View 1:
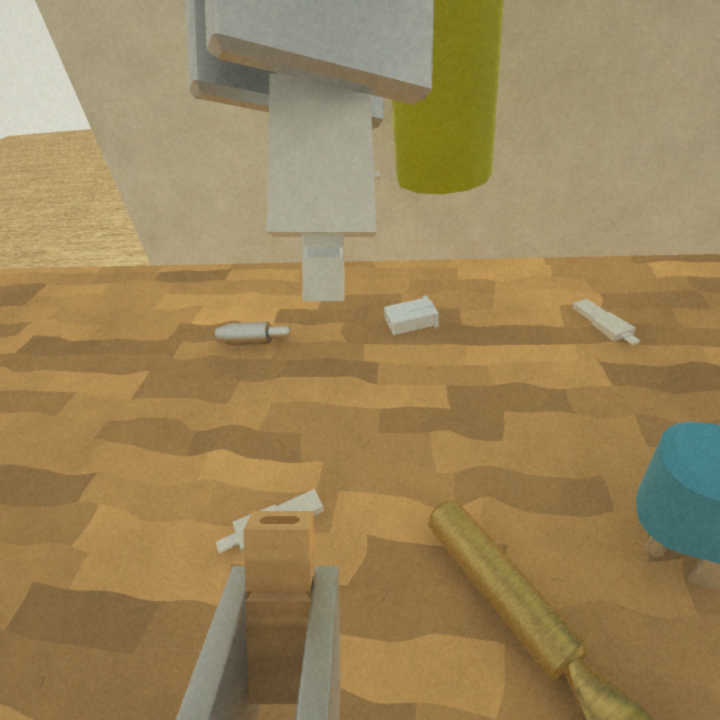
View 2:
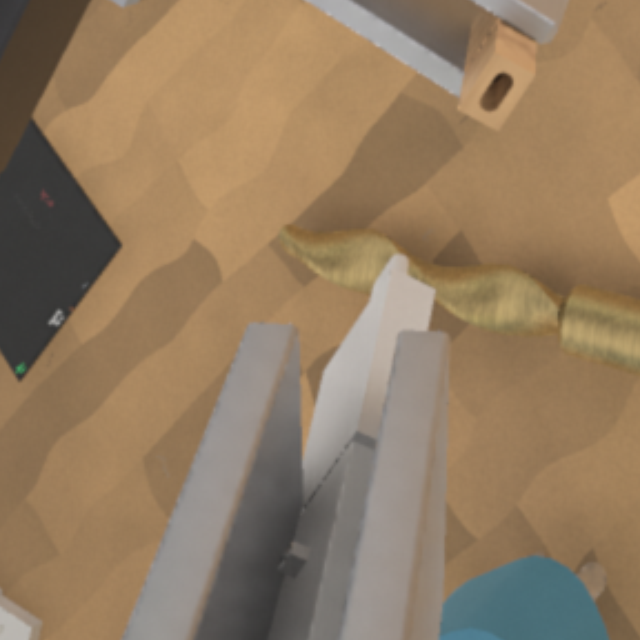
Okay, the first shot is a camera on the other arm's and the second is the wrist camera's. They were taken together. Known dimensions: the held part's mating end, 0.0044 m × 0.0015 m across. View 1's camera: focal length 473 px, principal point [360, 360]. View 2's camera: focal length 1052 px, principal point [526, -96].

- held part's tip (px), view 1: [323, 300]
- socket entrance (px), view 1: [279, 520]
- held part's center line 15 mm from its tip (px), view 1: [321, 150]
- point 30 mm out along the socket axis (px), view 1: [274, 270]
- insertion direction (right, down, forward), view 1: [0.00, 0.99, 0.13]
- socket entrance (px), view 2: [496, 92]
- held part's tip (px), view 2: [391, 273]
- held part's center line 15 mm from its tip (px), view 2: [360, 413]
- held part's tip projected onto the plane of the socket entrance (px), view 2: [427, 113]
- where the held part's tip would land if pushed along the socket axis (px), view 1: [325, 540]

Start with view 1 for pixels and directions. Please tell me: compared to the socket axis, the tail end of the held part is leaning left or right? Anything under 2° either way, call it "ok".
ok

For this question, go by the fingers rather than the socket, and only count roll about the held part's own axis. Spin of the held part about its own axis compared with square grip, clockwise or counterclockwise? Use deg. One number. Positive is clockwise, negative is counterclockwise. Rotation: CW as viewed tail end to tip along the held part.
29

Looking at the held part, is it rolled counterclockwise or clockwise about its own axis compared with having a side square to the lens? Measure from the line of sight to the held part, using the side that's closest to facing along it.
clockwise

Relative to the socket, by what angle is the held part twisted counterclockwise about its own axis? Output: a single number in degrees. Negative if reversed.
0

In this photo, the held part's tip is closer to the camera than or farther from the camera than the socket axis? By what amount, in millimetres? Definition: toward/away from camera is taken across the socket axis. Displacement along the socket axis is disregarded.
5.7 mm closer

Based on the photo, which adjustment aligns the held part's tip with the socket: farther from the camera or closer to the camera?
farther

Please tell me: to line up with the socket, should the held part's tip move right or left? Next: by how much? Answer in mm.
5.3 mm left

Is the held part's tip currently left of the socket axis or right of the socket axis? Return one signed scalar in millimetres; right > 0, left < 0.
5.3
